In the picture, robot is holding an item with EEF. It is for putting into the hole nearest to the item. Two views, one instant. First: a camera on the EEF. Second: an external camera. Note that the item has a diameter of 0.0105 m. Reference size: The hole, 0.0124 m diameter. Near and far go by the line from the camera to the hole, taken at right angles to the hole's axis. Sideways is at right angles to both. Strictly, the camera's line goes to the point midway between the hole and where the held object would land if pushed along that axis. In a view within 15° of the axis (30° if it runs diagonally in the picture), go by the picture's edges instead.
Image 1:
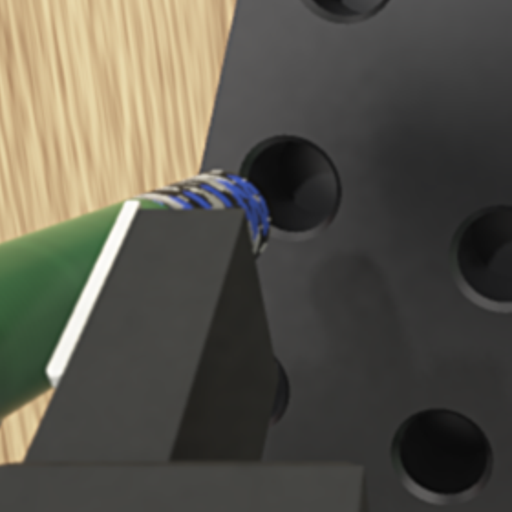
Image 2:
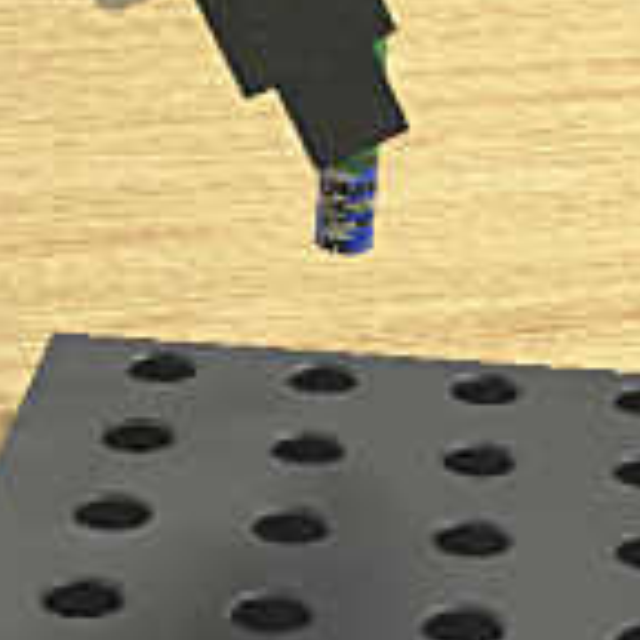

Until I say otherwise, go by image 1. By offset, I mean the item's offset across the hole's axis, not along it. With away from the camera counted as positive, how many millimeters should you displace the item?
3.7 mm

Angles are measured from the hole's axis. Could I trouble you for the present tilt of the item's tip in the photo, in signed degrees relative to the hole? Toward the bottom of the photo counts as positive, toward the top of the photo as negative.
+2°
